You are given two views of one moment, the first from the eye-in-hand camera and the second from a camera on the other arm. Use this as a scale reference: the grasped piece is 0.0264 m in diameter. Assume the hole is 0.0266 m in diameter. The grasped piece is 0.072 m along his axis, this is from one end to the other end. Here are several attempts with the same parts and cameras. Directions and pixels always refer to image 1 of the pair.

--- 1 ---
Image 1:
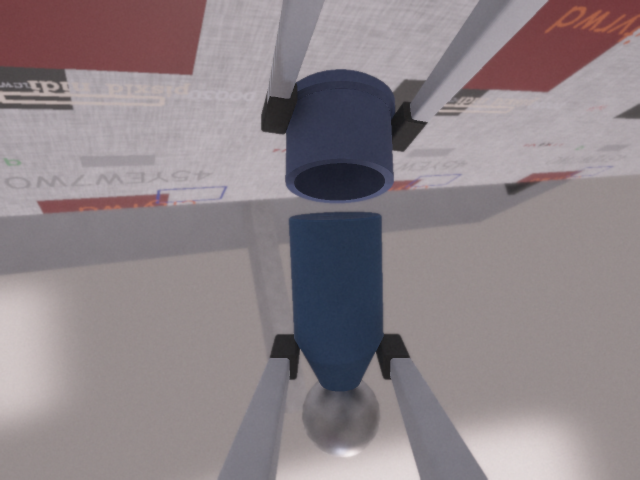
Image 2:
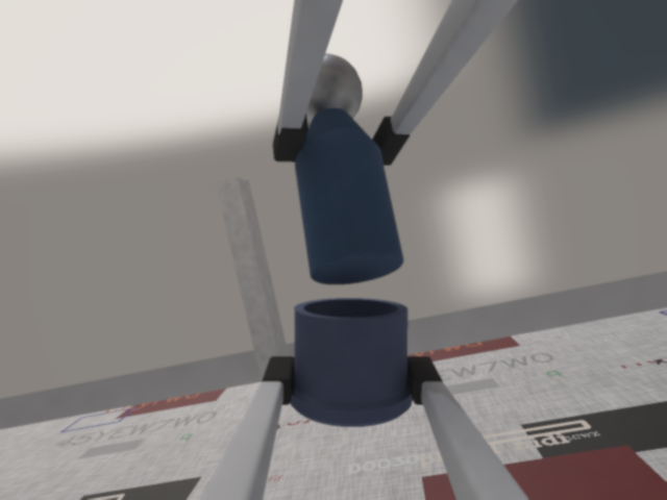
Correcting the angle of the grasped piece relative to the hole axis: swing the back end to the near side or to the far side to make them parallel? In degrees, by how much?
Near side, 25°
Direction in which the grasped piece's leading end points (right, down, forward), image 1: [-0.04, -0.99, -0.14]

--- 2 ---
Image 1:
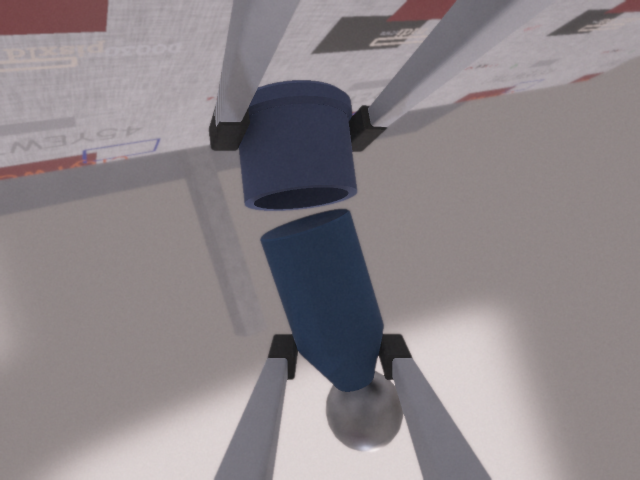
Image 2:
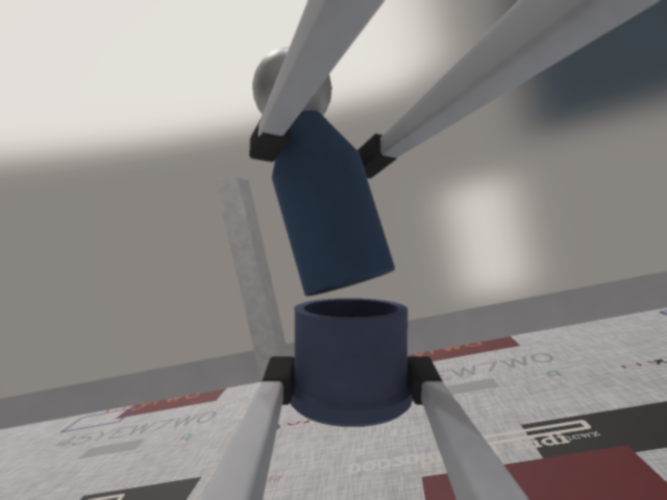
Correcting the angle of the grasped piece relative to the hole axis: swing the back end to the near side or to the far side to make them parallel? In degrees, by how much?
Near side, 17°
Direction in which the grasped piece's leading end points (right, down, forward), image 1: [-0.30, -0.94, -0.20]
